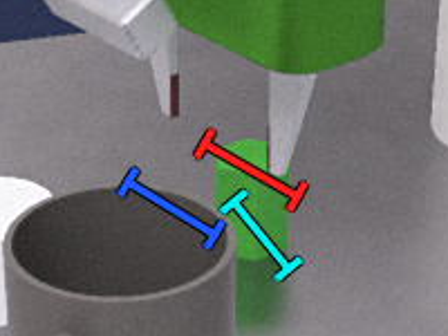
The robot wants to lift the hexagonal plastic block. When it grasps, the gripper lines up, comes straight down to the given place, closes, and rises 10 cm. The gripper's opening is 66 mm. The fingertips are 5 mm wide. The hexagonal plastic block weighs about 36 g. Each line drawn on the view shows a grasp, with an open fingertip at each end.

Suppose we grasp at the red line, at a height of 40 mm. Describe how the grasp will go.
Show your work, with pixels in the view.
Open fingertips: (204, 143) and (297, 196)
Way in: clear.
The fingers overlap it by 5 mm from their tips.
Width at the pads: 32 mm
Once gripped, the pads press on it head-on.
Weight: about 36 g
Center of mass: (251, 199), 3 mm horizontally from the middle of where it's gripped
The pads can hold that.
Answer: It's held firmly, and lifts cleanly.
